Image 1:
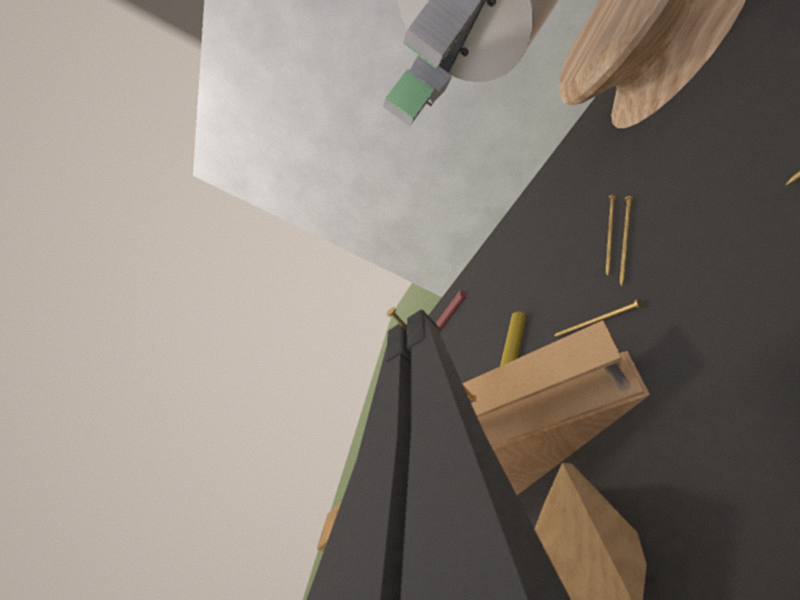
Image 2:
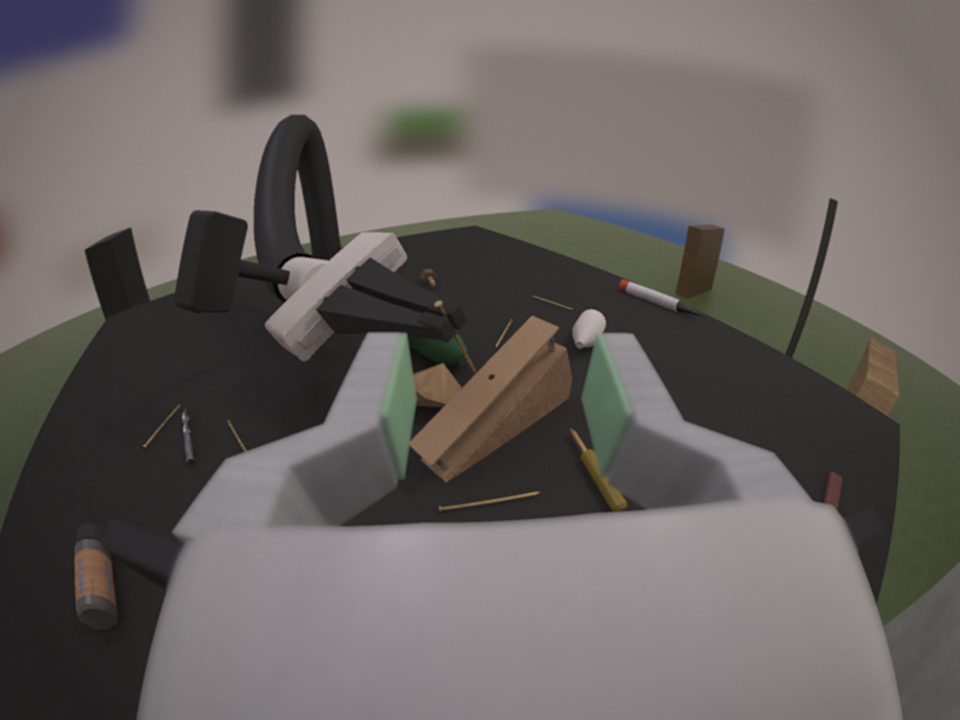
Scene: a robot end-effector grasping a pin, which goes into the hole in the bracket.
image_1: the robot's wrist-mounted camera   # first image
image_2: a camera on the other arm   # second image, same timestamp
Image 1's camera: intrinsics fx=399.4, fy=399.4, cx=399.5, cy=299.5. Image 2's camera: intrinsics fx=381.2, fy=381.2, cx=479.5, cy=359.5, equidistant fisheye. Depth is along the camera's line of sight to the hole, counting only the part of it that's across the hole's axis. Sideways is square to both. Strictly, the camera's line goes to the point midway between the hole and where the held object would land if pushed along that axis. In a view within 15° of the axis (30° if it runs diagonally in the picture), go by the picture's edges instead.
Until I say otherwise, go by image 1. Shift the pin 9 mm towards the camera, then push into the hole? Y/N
No. That move goes the wrong way. Move the pin 9 mm away from the camera. Then slide it straight in.
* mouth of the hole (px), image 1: (472, 398)
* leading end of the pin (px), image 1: (476, 401)
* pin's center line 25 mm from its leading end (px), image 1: (443, 366)
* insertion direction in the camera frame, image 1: [0.63, 0.69, 0.36]
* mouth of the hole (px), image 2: (491, 376)
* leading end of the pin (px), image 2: (475, 373)
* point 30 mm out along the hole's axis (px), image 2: (476, 345)
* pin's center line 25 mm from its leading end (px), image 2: (461, 346)
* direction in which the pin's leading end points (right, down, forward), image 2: [0.31, 0.63, 0.71]
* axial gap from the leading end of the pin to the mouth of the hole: 4 mm
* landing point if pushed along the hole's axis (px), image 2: (477, 377)
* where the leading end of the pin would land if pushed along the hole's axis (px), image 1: (482, 407)
